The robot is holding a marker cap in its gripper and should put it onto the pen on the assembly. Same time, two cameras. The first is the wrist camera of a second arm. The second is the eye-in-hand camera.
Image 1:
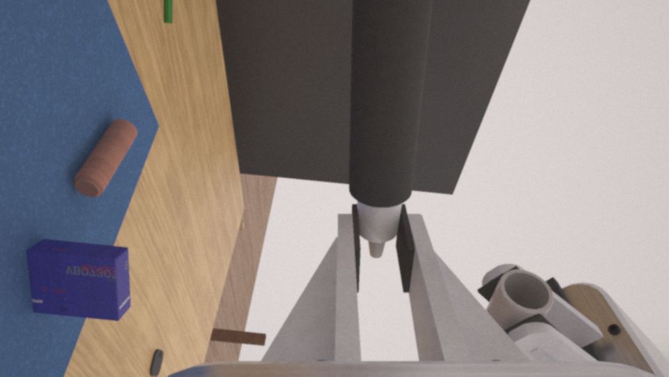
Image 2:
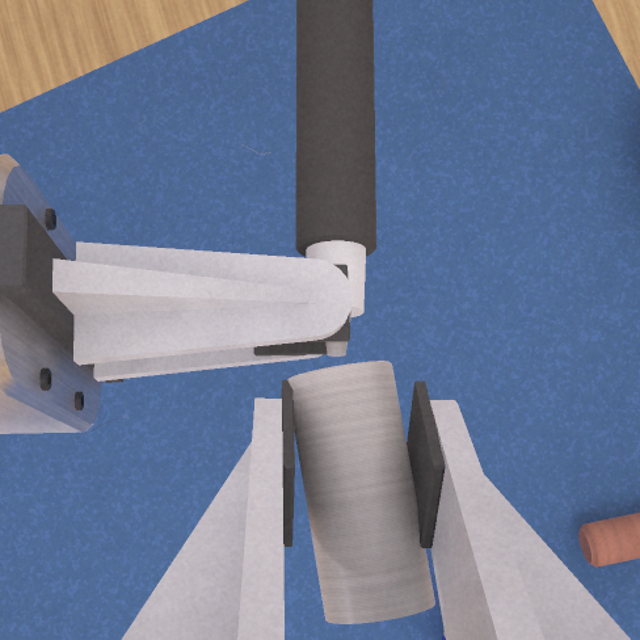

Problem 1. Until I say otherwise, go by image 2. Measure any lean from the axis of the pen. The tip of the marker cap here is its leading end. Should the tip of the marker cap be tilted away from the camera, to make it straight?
Yes
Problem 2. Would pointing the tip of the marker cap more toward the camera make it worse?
Yes
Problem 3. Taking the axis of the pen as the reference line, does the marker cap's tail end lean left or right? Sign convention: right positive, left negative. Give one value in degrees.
9
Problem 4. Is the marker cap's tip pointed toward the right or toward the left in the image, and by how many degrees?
Toward the left, 9°
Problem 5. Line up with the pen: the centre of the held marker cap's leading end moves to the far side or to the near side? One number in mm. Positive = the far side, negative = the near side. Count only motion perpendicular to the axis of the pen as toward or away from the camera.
54.2
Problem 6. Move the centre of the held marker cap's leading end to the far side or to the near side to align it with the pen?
far side
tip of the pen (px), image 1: (376, 254)
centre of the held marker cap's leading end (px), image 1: (526, 290)
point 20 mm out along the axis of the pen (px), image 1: (373, 295)
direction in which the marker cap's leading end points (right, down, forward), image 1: [0.05, -0.74, -0.67]
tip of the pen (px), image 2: (336, 354)
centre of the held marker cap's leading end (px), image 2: (338, 371)
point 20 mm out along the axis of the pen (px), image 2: (337, 438)
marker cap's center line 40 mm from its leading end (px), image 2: (378, 602)
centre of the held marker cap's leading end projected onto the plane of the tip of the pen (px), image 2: (338, 297)
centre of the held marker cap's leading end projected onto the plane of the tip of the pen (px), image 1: (535, 261)
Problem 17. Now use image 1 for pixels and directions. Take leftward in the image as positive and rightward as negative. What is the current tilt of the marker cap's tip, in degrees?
-6°
